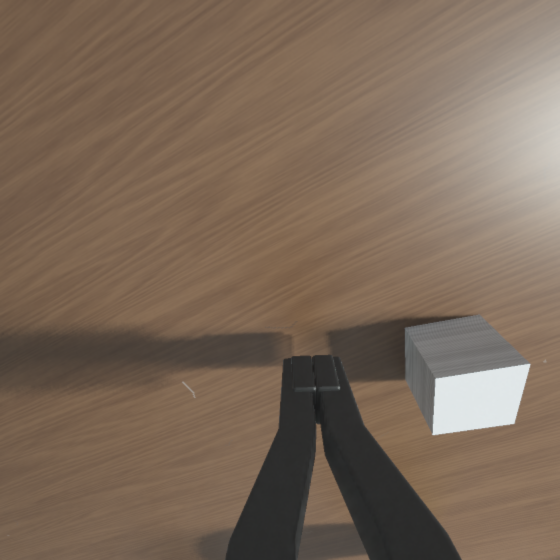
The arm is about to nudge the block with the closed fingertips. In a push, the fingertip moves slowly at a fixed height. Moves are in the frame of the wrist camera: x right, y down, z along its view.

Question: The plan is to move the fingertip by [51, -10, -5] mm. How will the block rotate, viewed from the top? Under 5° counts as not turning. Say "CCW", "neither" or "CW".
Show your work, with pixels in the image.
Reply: The push goes from [311, 373] to [447, 350].
In the image, it goes mostly right.
The center of mass is at [456, 373].
The push's line passes above the center of mass.
Pushing right, above the center of mass, turns it clockwise.
Answer: CW

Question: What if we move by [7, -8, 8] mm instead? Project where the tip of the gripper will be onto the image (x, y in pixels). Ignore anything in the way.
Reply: [325, 348]
